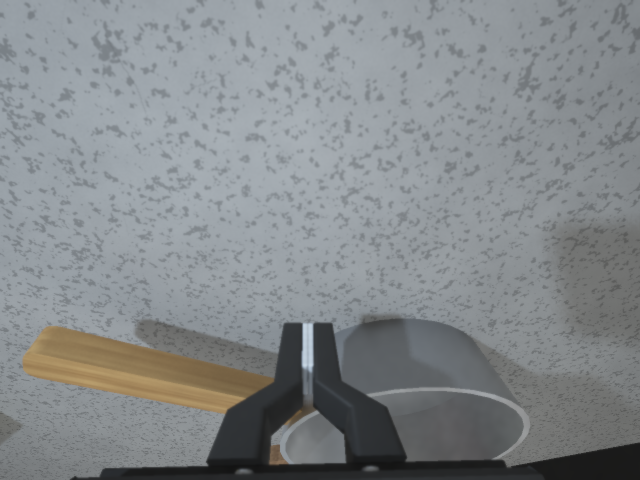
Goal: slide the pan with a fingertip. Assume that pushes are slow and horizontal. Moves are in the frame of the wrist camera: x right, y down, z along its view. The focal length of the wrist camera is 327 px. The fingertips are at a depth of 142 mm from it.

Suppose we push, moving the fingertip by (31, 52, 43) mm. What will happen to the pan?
It slides along with almost no turn.
